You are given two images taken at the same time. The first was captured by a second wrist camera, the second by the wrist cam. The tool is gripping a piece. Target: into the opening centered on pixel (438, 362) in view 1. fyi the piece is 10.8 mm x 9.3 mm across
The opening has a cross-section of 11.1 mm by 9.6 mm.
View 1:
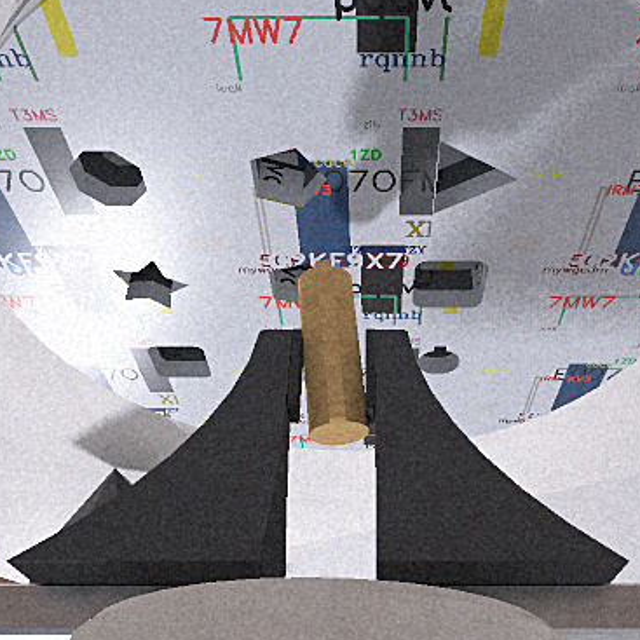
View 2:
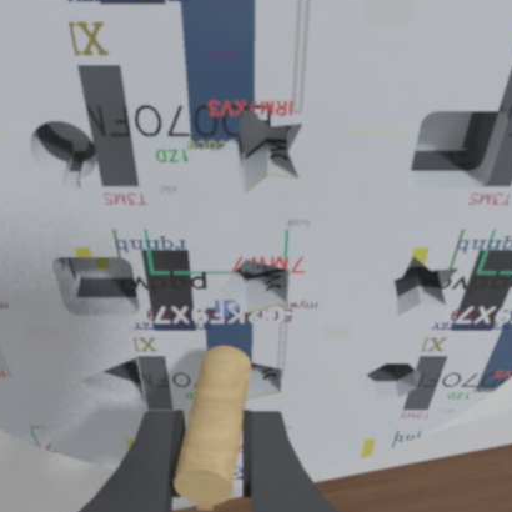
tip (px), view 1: (324, 281)
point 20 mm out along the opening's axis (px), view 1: (443, 442)
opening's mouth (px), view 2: (63, 152)
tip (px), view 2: (226, 365)
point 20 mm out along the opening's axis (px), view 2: (39, 241)
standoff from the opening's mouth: 8.6 mm
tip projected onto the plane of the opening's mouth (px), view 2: (227, 331)
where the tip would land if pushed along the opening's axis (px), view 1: (326, 244)
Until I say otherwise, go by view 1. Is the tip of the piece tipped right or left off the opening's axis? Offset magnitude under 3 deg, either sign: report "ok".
left
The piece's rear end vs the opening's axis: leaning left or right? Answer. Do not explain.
right
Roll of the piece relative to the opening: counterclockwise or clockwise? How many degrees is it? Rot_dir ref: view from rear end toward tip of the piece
0 deg
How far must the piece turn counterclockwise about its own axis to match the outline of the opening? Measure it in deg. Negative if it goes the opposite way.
0
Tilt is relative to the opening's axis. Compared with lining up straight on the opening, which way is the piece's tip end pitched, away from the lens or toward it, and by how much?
Toward the lens, 6°
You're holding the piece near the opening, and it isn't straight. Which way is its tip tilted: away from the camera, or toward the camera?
toward
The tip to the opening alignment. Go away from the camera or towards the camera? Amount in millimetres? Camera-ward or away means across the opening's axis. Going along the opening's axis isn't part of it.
away, 38.4 mm
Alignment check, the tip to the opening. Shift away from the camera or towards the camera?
away
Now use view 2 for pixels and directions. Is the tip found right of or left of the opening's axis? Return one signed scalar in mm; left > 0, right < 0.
-30.2
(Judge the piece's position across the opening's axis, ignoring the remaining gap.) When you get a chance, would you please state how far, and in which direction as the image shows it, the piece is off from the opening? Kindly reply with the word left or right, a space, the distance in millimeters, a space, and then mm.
right 30.2 mm
